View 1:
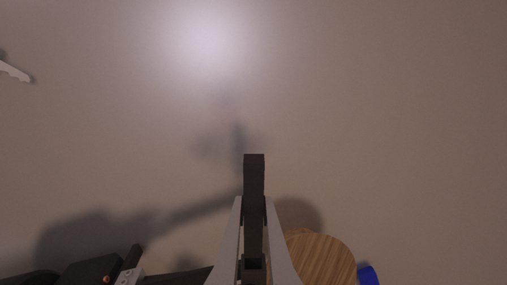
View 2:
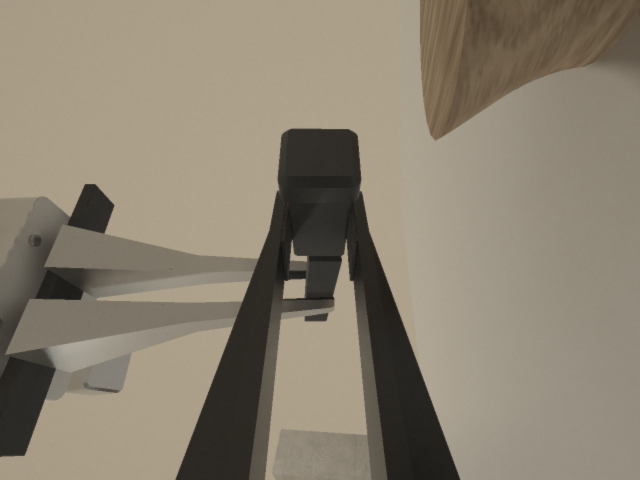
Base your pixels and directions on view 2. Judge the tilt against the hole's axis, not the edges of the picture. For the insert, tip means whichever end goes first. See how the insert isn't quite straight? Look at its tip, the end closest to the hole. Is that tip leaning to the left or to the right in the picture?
Right

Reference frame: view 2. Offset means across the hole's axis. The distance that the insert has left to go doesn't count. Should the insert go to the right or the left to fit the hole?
It should go to the left.
